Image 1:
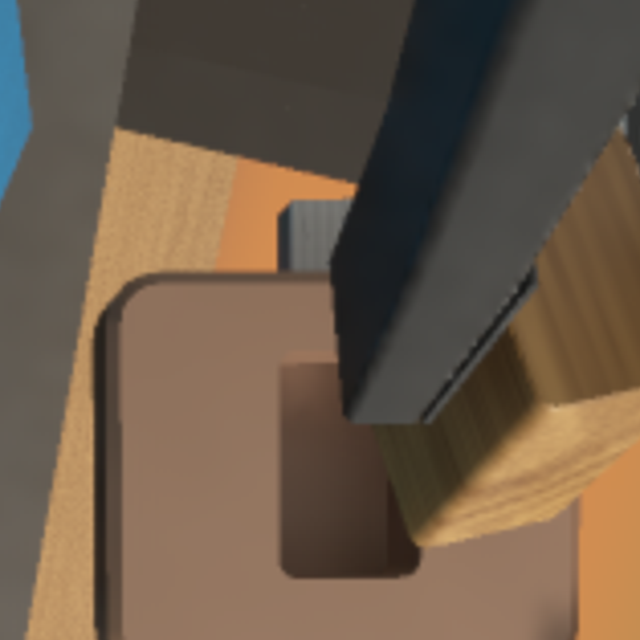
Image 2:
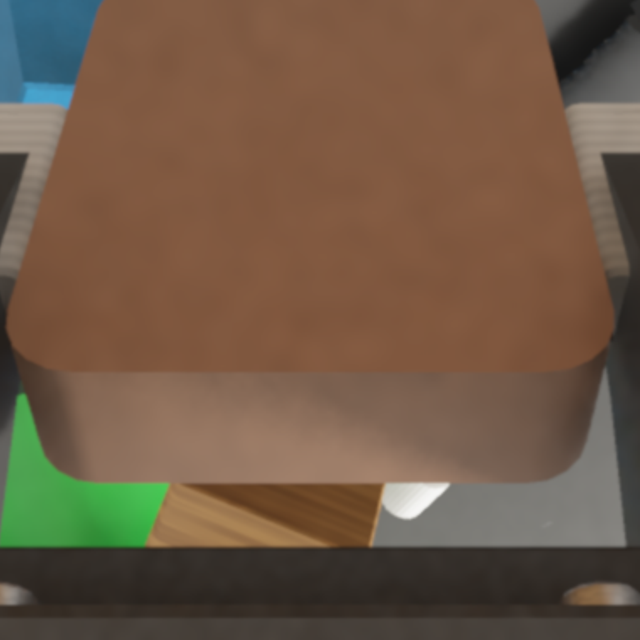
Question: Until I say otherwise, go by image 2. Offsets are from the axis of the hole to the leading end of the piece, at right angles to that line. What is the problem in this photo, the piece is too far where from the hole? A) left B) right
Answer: A
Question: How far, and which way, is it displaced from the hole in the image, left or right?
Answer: 3.0 mm left
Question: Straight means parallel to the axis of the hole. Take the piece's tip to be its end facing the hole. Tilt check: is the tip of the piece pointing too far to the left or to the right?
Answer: right
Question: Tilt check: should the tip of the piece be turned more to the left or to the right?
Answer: left
